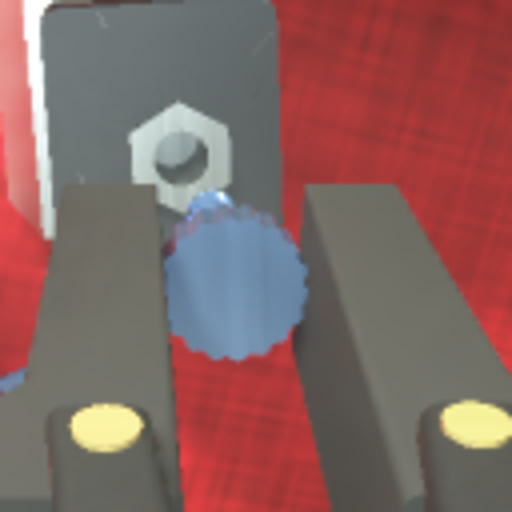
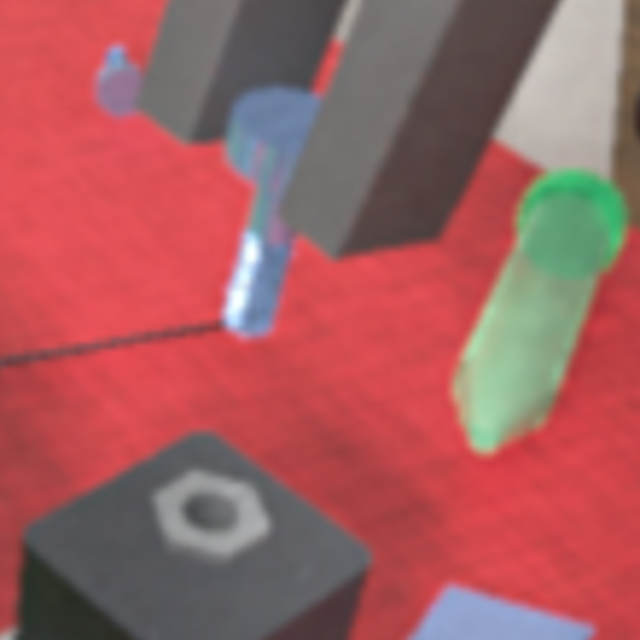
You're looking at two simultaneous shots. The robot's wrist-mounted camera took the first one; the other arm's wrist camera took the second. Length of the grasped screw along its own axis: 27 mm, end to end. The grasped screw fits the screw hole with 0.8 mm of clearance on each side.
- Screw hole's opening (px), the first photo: (181, 158)
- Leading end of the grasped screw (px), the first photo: (211, 214)
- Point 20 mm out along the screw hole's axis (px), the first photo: (195, 187)
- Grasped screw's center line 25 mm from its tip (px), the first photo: (231, 282)
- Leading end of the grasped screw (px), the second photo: (247, 321)
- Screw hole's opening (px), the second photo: (211, 512)
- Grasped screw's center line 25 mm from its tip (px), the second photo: (293, 141)
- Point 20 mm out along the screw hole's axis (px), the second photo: (233, 390)
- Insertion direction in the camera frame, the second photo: [-0.11, 0.76, 0.64]
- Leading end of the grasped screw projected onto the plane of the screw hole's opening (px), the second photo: (214, 504)
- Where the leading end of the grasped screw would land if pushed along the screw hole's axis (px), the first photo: (187, 168)

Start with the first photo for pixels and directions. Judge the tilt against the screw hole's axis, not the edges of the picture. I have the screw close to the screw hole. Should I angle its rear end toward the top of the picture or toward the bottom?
Top

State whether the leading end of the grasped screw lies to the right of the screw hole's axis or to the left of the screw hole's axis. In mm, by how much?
Right, 0.9 mm

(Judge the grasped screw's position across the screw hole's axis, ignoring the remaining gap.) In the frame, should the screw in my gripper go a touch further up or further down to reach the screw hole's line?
up

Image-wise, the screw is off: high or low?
Low
